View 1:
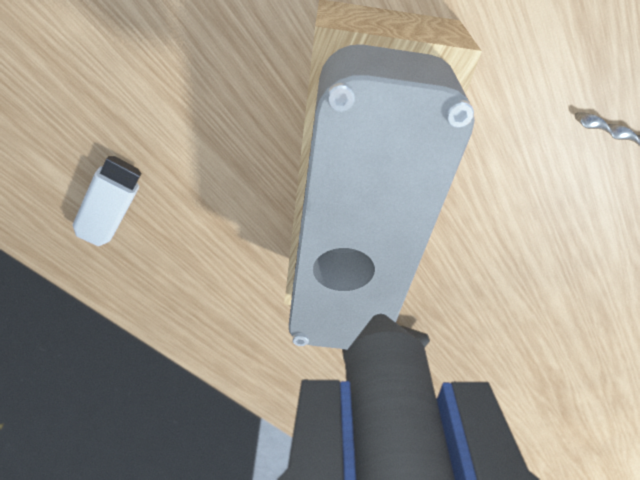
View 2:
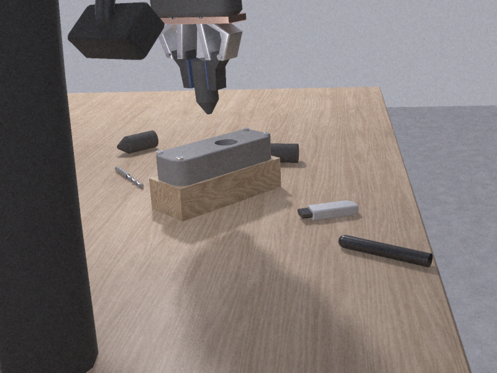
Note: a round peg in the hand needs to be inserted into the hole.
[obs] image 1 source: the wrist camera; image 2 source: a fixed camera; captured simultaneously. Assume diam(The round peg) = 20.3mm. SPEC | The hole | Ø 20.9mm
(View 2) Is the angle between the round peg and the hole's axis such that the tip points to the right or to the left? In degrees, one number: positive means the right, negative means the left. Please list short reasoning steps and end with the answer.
Tip at (209, 113)
30 mm back along its center line: (205, 80)
If it were straight, that would be at (207, 80)
The difference has a component of 1.9 px to the left
At about 1.14 px/mm, that's 1.9 / 1.14 = 1.7 mm
Its tail end leans asin(1.7 / 30) = 3° that way, so its tip points to the right
Answer: 3
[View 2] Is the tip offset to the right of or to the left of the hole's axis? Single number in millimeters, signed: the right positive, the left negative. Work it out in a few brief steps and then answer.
Tip at (209, 113), hole at (226, 142)
Gap along the axis ≈ 27.4 mm
Pushed straight in, it lands at (211, 143)
Its miss has a component of 14.9 px to the left
Scale that way ≈ 1.11 px/mm
Offset = 14.9 / 1.11 = 13.4 mm
Answer: -13.4
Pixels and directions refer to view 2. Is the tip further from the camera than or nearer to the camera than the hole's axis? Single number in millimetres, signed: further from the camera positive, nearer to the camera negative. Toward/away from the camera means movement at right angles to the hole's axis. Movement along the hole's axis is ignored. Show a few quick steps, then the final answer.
View 2: tip at (209, 113), hole at (226, 142)
View 1: tip at (379, 319), hole at (343, 270)
Let g be the gap along the axis, d the offset away from view 2's camera, and s the offset to the right in view 2
s ≈ -13.5 mm
In view 2 it looks 26.2 mm out along the axis: 0.96 g + 0.26 d = 26.2
In view 1 it looks 9.8 mm across the axis (right is positive): 0.67 d - 0.75 s = 9.8
Solving: g = 27.4 mm, d = -0.5 mm
Answer: -0.5
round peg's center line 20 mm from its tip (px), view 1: (388, 385)
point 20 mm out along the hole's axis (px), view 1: (344, 318)
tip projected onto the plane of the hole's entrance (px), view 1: (374, 250)
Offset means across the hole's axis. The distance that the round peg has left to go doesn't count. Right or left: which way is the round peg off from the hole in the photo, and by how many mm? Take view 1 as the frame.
Right, 10.2 mm
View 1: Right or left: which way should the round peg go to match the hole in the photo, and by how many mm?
Left, 10.2 mm
